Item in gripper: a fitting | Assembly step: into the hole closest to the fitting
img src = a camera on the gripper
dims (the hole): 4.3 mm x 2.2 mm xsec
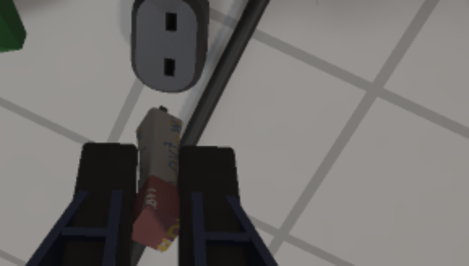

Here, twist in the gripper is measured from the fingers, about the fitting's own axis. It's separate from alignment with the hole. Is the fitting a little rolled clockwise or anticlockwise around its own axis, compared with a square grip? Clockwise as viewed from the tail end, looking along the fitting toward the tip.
Clockwise
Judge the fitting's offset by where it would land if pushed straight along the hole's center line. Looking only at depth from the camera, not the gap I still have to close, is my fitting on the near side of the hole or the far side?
It's on the near side.
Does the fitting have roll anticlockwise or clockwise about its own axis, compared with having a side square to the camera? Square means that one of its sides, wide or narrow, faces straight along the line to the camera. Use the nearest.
Clockwise
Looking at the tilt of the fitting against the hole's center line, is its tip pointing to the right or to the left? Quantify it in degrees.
Left, 11°
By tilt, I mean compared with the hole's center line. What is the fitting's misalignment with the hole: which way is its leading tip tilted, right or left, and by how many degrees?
Left, 11 degrees
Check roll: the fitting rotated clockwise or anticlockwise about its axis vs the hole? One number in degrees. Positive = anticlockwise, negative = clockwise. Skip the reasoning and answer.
-27
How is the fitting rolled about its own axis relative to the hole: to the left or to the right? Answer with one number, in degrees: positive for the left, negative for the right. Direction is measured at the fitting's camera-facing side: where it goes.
-27
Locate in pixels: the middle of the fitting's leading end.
x=159, y=113
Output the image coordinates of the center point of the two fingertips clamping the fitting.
x=158, y=164
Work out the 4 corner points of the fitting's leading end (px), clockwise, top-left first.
x=160, y=104, x=167, y=108, x=158, y=121, x=151, y=118
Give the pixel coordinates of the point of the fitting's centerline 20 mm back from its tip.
x=157, y=176
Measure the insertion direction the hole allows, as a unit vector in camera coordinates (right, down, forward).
[0.21, -0.37, 0.91]
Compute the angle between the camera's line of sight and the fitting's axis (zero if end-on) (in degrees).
34°
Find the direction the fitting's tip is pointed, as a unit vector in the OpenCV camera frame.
[0.01, -0.38, 0.93]
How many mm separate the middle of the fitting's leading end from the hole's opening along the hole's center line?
22.1 mm
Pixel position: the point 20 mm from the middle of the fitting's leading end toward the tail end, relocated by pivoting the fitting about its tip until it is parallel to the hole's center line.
x=136, y=174
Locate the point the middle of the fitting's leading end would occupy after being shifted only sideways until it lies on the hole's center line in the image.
x=148, y=121
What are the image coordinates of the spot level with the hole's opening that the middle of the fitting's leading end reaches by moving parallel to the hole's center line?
x=180, y=60
